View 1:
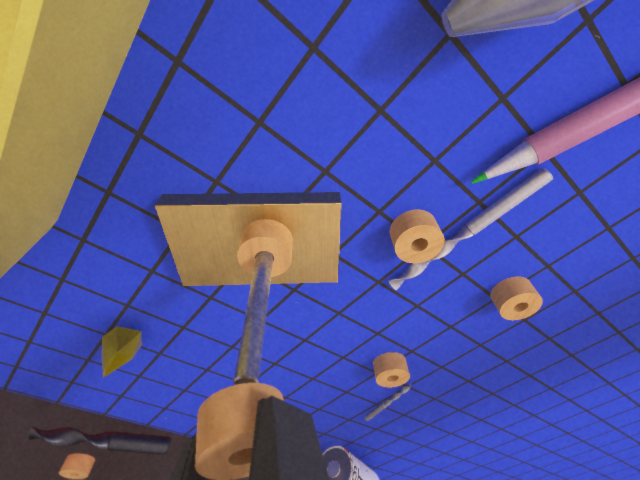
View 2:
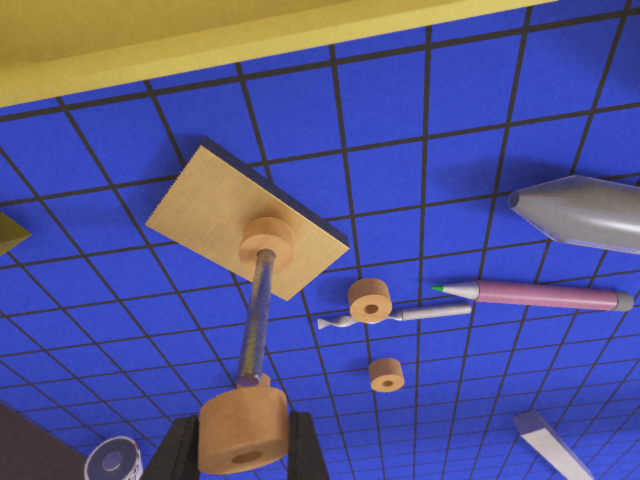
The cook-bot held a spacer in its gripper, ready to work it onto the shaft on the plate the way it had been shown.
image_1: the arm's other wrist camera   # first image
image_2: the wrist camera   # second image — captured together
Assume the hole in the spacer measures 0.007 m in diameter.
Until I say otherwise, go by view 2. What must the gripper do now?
Swing the spacer's rear end 12° to the left and 4° toward the viewer, pivoting on its leading end. Then slide it straight on.
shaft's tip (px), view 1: [245, 383]
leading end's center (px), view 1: [241, 407]
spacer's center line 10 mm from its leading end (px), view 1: [244, 451]
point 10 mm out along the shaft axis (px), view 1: [239, 424]
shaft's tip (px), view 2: [247, 381]
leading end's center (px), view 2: [244, 405]
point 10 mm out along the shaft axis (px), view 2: [241, 422]
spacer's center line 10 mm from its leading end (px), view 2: [247, 451]
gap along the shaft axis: 0.60 cm
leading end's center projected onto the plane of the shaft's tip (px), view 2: [247, 381]
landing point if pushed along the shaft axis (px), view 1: [245, 383]
